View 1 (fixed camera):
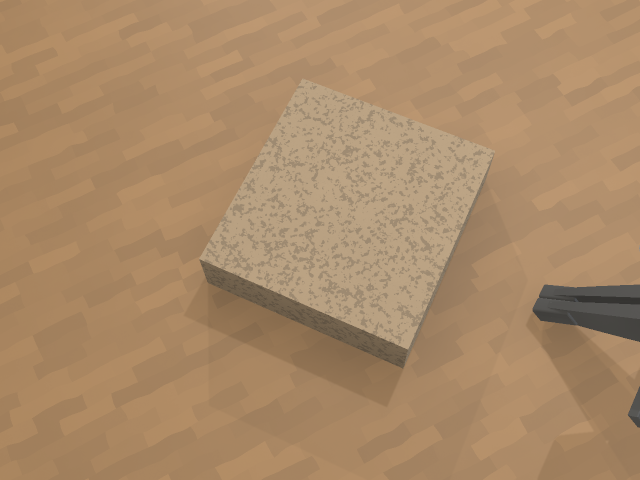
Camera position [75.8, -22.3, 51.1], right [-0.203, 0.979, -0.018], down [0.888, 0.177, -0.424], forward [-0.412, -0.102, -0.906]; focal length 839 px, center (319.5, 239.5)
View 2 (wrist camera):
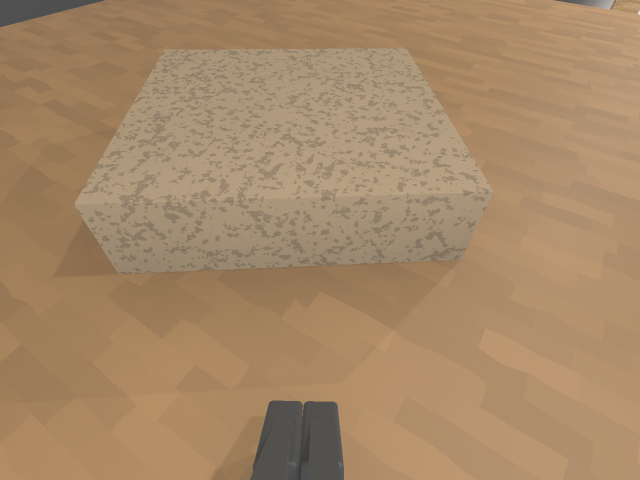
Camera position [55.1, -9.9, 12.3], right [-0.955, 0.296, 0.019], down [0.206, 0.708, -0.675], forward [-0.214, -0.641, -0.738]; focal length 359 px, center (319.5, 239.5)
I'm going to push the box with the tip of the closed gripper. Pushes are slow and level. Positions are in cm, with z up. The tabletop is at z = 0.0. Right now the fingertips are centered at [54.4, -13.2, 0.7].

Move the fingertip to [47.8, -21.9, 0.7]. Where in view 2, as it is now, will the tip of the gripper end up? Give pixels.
[384, 196]

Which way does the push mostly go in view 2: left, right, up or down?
up

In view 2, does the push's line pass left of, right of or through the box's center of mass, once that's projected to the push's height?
Right of it

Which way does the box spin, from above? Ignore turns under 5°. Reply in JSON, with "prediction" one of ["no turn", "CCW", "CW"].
{"prediction": "CCW"}
